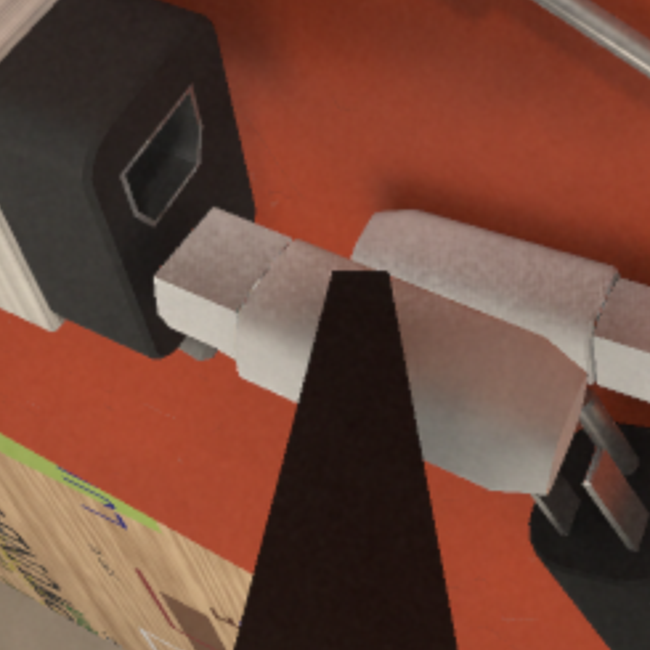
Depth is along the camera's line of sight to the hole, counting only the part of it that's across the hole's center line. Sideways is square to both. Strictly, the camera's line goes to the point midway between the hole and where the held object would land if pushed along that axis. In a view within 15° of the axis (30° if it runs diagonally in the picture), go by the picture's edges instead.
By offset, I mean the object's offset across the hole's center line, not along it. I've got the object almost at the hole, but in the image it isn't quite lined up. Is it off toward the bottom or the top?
bottom

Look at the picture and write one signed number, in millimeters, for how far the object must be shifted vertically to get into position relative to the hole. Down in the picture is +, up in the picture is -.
-11.5 mm

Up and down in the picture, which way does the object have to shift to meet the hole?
Up

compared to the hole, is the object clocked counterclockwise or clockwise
clockwise

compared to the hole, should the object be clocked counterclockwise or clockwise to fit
counterclockwise

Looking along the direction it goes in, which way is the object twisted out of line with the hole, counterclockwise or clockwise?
It's twisted 11° clockwise out of line.

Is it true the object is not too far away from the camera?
No

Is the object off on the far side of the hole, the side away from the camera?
Yes

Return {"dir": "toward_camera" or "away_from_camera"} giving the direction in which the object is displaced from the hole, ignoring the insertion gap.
{"dir": "away_from_camera"}
